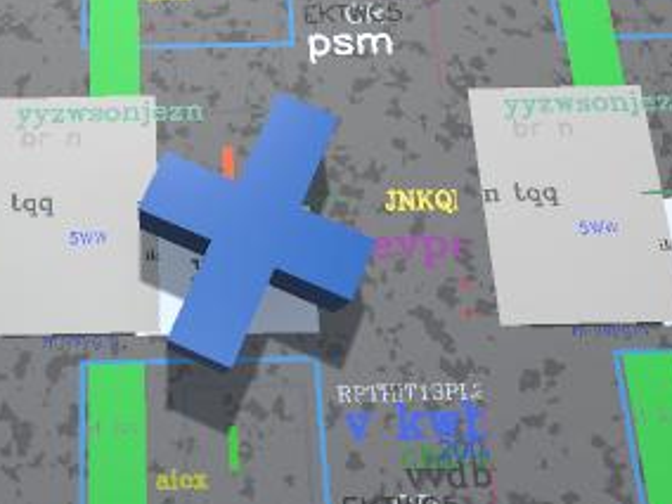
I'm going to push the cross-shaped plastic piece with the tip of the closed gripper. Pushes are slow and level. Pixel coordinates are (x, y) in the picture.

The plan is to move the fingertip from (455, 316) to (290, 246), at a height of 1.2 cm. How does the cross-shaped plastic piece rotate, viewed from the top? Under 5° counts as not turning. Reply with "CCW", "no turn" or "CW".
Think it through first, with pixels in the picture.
In the picture, it goes mostly left.
The center of mass is at (251, 233).
The push's line passes through the center of mass.
Pushing left, through the center of mass, slides it with almost no turn.
Answer: no turn
